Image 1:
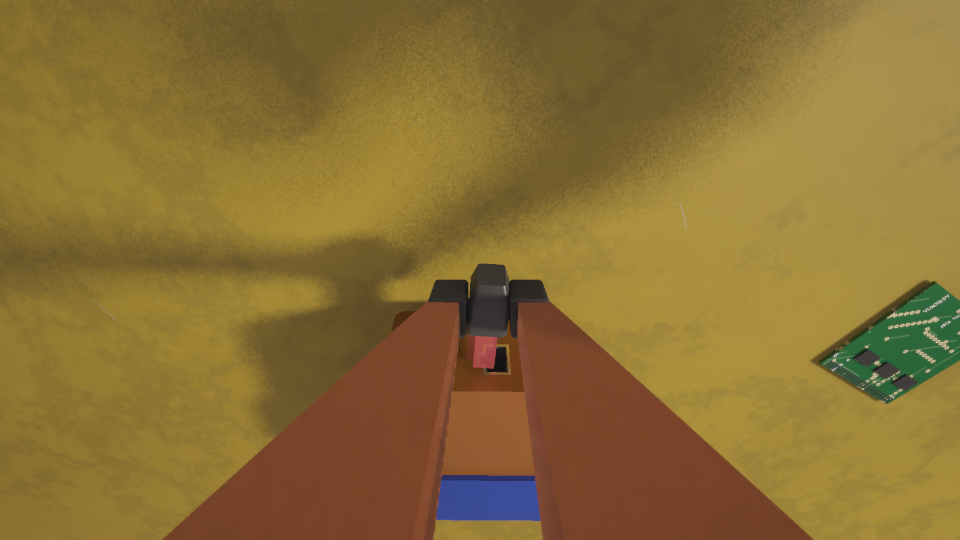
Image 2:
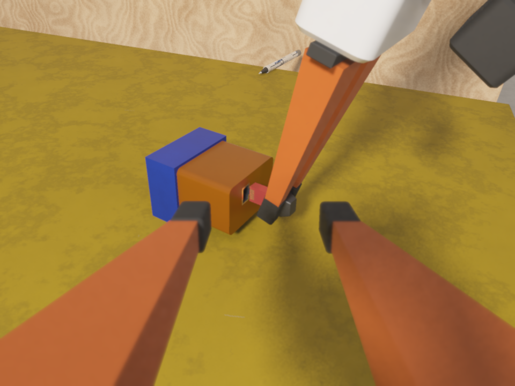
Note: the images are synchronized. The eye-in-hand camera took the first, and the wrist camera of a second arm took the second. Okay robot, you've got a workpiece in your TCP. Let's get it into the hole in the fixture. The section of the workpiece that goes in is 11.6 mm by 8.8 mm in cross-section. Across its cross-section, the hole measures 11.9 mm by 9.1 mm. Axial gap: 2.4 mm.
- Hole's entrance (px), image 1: (496, 359)
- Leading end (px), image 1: (483, 355)
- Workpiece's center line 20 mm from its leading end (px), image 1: (488, 308)
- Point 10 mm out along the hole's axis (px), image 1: (497, 336)
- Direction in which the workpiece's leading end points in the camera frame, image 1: [-0.07, 0.81, 0.58]
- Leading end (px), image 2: (252, 191)
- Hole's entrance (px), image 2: (245, 194)
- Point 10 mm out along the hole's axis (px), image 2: (258, 199)
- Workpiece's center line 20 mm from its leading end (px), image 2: (276, 201)
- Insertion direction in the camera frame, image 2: [-0.85, -0.32, 0.41]
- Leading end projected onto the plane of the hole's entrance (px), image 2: (249, 190)
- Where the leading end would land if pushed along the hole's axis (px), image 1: (483, 360)
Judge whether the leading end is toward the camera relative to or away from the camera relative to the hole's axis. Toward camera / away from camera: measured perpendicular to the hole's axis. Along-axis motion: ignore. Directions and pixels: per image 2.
Away
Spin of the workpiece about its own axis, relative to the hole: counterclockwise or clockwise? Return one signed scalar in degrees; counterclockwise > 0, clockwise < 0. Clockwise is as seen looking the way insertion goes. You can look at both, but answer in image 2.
-1.0
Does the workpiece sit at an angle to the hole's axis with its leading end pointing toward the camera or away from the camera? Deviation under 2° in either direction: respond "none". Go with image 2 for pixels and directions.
Away
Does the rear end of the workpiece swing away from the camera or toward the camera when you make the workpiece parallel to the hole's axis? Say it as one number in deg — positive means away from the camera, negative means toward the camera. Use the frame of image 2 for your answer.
3.6
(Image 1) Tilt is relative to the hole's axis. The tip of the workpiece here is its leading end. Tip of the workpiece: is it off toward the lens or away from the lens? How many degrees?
Away from the lens, 1.9°
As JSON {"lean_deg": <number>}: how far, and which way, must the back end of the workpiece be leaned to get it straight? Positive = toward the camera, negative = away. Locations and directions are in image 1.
{"lean_deg": -1.9}
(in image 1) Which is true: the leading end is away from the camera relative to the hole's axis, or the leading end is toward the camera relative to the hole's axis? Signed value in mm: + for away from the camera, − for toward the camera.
-1
